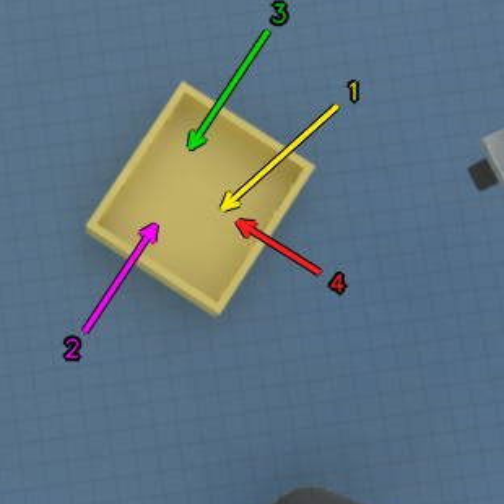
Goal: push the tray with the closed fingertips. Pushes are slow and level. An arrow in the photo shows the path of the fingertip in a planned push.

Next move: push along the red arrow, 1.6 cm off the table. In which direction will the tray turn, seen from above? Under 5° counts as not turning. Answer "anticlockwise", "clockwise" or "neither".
neither
